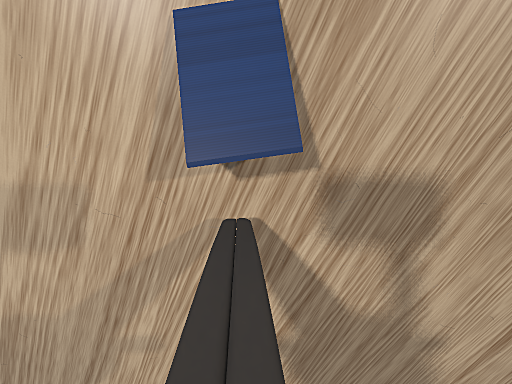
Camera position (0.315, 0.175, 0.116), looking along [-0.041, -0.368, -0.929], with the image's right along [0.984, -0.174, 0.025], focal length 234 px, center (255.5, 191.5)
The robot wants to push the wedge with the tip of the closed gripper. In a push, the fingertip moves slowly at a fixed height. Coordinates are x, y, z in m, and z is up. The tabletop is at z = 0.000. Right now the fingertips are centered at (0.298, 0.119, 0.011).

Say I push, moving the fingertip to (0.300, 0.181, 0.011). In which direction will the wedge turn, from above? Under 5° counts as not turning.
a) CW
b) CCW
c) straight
a

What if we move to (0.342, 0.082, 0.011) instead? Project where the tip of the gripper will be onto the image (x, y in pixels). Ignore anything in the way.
(326, 265)
